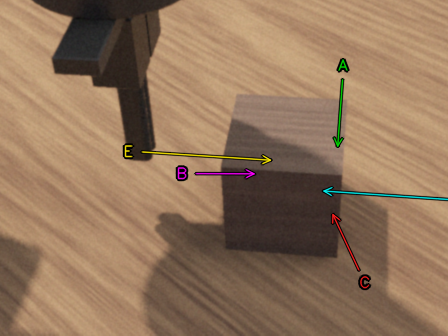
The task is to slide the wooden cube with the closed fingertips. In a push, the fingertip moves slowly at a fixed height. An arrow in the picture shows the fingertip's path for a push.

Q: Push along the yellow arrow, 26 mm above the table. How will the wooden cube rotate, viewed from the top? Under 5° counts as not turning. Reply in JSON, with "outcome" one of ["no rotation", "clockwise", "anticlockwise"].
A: {"outcome": "no rotation"}
